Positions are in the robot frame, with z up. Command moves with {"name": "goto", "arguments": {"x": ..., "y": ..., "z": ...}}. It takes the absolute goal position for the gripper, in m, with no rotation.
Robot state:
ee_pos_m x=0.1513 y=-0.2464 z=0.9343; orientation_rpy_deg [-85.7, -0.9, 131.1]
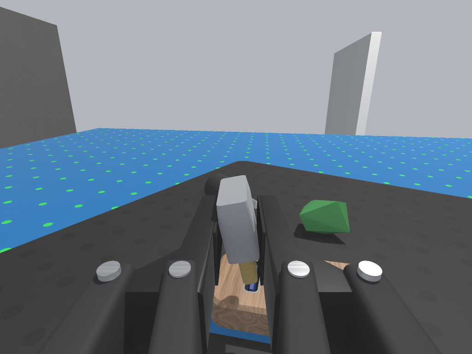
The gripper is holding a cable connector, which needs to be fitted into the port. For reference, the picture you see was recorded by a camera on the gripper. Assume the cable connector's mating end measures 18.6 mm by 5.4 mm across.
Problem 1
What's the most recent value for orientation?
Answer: [-85.7, -0.9, 131.1]
